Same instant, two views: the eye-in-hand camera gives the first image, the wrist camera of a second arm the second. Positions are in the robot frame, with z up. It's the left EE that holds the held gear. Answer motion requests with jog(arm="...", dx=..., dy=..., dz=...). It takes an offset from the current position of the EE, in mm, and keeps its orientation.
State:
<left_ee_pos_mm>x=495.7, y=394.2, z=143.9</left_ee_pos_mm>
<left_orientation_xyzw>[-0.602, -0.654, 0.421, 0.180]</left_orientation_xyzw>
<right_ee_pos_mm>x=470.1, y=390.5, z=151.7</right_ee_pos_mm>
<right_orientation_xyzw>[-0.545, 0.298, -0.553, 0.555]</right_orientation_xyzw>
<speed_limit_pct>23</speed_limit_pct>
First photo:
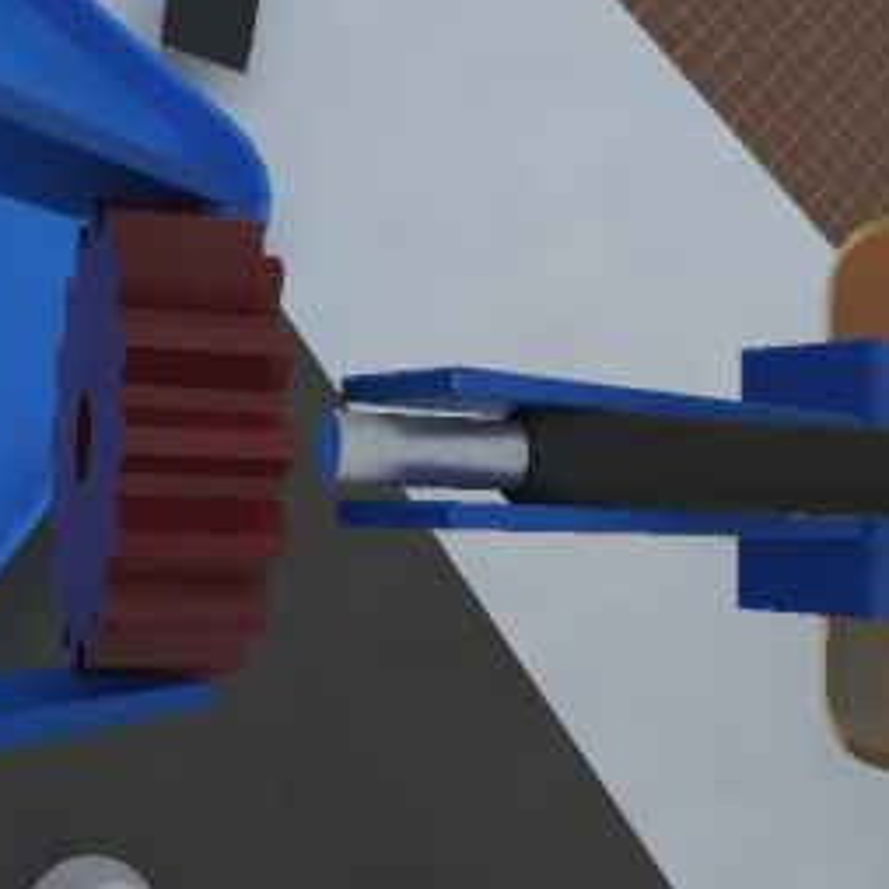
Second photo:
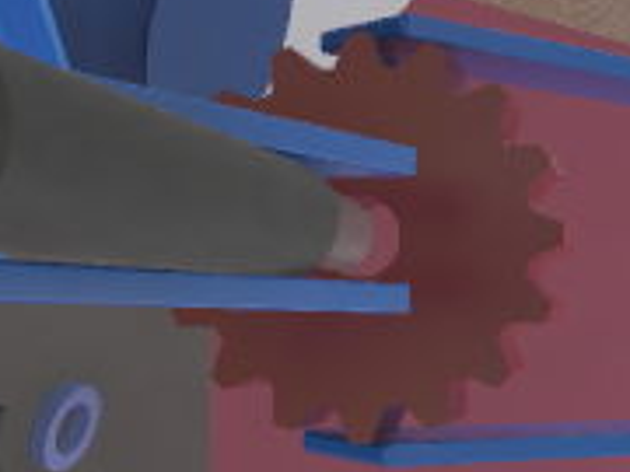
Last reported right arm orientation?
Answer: [-0.545, 0.298, -0.553, 0.555]

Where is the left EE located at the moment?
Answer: x=495.7, y=394.2, z=143.9

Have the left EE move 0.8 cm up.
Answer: jog(arm="left", dx=0.0, dy=0.0, dz=8.0)
